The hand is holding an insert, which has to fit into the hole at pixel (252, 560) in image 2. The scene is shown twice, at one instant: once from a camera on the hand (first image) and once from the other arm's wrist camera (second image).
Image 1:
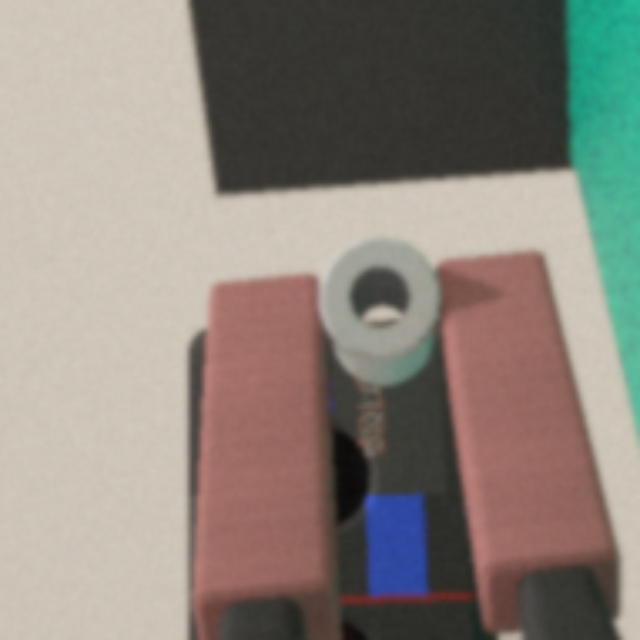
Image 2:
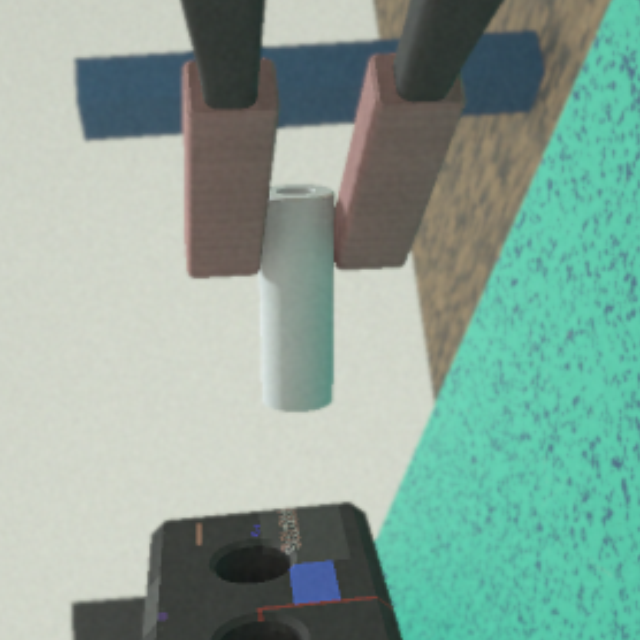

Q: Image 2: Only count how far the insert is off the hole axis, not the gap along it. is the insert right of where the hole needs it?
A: yes

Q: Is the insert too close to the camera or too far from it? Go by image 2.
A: Too far

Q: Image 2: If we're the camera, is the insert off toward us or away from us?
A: away from us

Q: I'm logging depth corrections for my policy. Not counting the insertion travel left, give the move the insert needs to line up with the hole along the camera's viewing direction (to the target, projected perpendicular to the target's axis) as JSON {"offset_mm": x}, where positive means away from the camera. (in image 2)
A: {"offset_mm": -14.3}

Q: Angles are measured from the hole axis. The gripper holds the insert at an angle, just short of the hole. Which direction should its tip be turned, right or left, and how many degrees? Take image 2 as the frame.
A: Right, 3.6 degrees

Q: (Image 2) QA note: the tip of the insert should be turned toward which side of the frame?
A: Right
